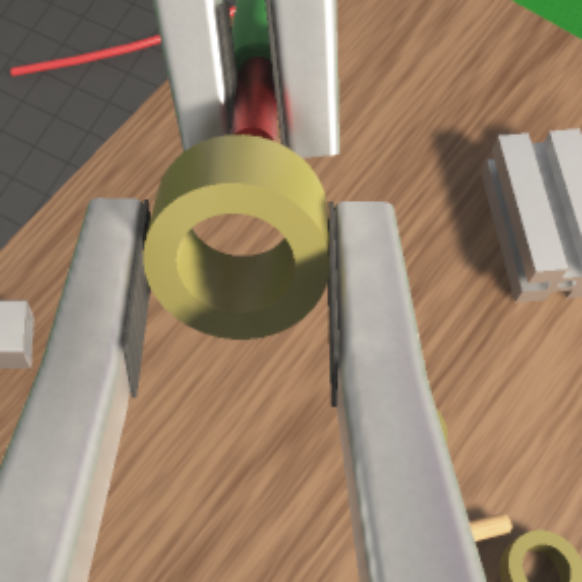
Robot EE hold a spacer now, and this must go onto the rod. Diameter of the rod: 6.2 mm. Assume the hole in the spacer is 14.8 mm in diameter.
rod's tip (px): [252, 148]
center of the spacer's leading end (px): [240, 209]
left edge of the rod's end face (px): [229, 145]
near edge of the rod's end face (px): [254, 127]
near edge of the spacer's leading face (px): [246, 134]
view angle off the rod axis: 27°
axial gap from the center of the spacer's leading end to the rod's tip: 2.6 mm
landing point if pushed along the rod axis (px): [241, 200]
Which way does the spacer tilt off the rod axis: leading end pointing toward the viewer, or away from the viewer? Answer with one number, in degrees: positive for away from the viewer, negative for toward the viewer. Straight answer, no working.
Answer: 0
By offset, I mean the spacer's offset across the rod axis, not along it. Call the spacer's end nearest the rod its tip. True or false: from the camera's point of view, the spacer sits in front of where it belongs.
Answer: False
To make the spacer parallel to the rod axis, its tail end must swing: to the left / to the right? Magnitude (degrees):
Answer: 0°
